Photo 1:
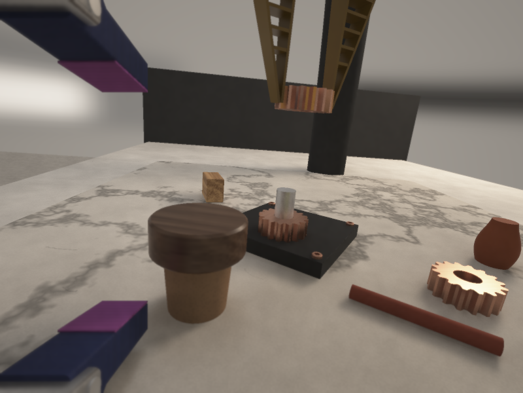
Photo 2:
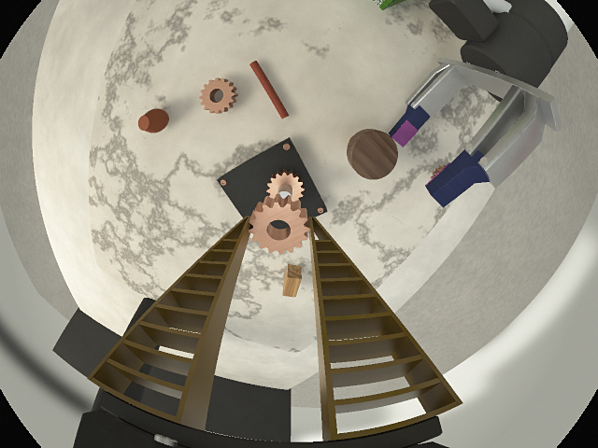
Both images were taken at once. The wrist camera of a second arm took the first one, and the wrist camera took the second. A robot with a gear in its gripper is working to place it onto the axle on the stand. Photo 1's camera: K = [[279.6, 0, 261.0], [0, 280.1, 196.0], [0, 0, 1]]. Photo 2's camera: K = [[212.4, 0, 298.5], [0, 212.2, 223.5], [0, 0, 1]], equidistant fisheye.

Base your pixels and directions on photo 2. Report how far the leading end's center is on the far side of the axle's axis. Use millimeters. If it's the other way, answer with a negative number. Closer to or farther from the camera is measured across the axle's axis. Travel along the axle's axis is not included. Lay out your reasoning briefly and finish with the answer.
Photo 2: leading end at [280, 219], axle at [284, 198]
Photo 1: leading end at [302, 110], axle at [286, 189]
Let g be the gap along the axis, d the offset away from photo 2's camera, and s the offset to the right in photo 2
s ≈ -0.7 mm
In photo 2 it looks 12.7 mm out along the axis: 0.4 g + 0.92 d = 12.7
In photo 1 it looks 46.8 mm out along the axis: 0.97 g + 0.2 d - 0.11 s = 46.8
Solving: g = 49.8 mm, d = -7.8 mm
=> -7.8

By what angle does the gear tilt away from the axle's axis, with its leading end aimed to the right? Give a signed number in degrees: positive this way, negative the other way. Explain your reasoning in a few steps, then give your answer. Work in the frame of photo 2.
Leading end at [280, 219]
10 mm back along its center line: [279, 228]
If it were straight, that would be at [278, 228]
The difference has a component of 0.1 px to the right
At about 1.83 px/mm, that's 0.1 / 1.83 = 0.1 mm
Its tail end leans asin(0.1 / 10) = 1° that way, so its leading end points to the left
=> -1
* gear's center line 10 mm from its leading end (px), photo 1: [304, 92]
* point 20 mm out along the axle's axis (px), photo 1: [289, 159]
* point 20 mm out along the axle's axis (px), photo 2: [282, 209]
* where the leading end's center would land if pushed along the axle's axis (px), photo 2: [284, 189]
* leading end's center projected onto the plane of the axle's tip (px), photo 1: [293, 192]

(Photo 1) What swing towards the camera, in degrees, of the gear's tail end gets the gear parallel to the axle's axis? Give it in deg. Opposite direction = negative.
0
